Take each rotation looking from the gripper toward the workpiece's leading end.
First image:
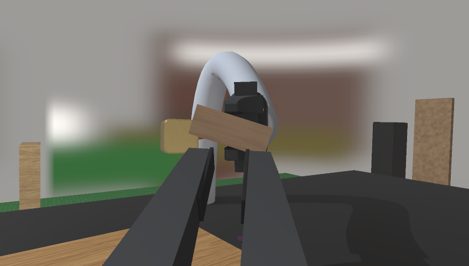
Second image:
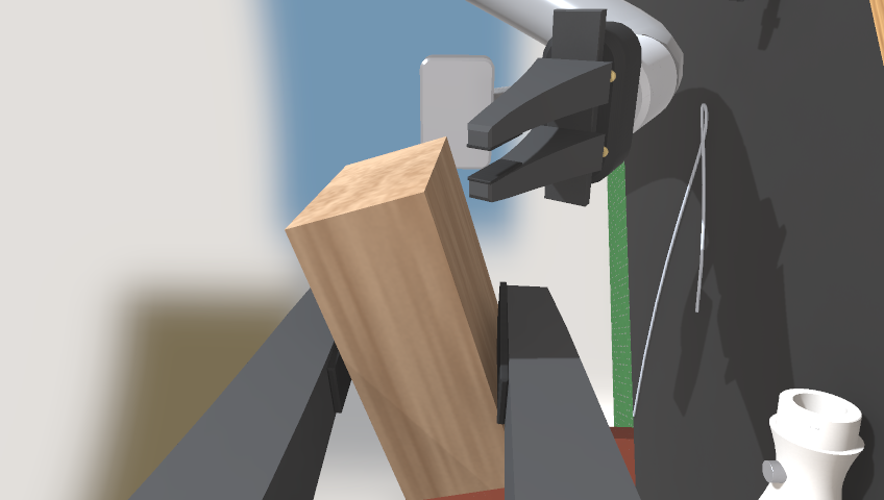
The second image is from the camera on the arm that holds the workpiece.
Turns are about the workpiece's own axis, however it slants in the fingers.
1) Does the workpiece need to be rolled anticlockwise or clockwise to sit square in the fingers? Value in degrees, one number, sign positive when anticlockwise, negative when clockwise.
-18

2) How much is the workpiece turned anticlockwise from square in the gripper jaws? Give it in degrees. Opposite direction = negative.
18
